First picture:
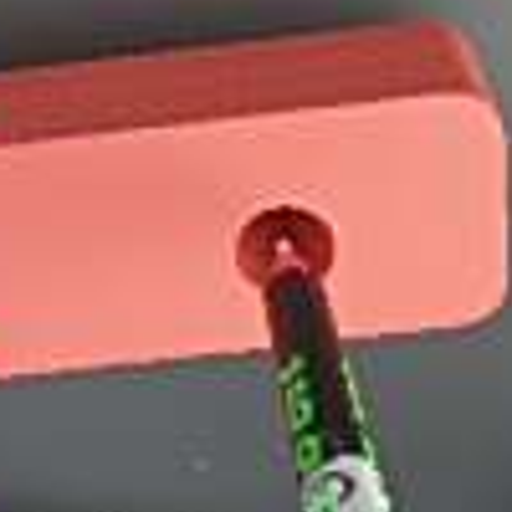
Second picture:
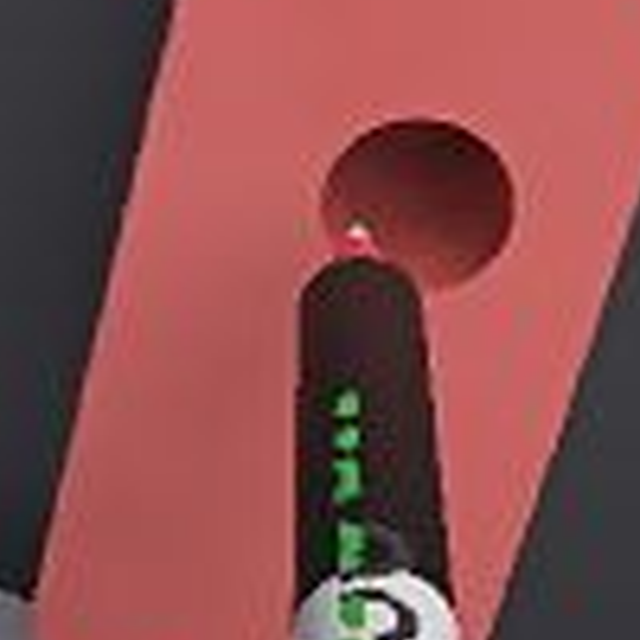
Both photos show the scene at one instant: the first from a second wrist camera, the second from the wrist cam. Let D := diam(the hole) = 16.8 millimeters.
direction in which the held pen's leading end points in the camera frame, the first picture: [-0.10, -0.51, 0.85]
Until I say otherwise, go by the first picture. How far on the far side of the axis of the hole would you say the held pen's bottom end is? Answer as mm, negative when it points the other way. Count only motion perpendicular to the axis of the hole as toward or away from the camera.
-5.2
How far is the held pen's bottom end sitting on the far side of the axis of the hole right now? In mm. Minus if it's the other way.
-5.2
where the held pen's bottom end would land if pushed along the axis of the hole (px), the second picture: (358, 196)
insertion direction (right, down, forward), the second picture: [0.00, -0.32, 0.95]
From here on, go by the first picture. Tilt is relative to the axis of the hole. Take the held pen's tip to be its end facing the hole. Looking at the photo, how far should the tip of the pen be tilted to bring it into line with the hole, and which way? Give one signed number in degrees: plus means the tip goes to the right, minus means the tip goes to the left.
5°
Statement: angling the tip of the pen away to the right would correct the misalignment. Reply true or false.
true
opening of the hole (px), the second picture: (418, 207)
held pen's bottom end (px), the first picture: (281, 243)
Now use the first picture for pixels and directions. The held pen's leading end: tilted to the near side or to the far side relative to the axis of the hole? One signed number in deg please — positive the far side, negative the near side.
-1
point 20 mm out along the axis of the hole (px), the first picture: (290, 314)
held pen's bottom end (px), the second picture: (357, 232)
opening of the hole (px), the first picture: (285, 251)
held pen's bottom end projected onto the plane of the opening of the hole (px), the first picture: (280, 223)
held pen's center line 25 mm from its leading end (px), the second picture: (362, 363)
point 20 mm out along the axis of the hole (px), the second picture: (420, 320)
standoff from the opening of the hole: 6.8 mm
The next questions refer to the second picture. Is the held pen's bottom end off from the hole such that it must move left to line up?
no
